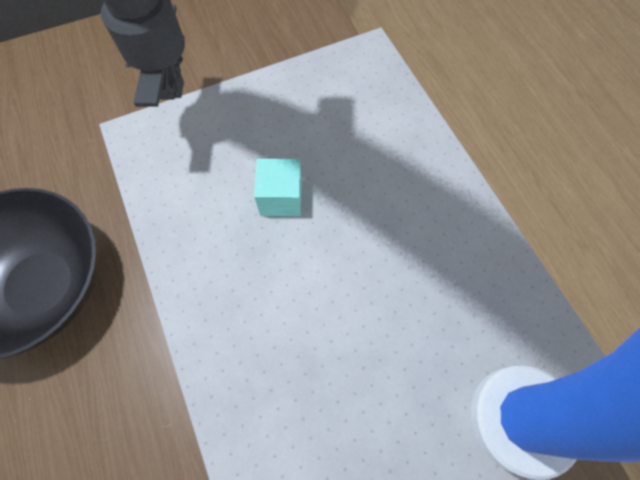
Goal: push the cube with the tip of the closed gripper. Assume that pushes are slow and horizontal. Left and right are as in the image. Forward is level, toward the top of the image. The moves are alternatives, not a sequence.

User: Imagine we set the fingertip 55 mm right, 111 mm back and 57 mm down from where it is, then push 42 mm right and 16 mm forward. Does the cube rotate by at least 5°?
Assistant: No

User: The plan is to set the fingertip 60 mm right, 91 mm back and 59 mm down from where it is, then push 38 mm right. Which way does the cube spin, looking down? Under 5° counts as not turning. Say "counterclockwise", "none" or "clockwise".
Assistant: none

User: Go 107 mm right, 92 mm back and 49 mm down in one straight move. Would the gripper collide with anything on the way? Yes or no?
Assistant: Yes

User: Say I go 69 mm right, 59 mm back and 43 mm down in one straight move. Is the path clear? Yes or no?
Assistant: Yes

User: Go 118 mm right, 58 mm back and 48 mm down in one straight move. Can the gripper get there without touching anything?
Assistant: No
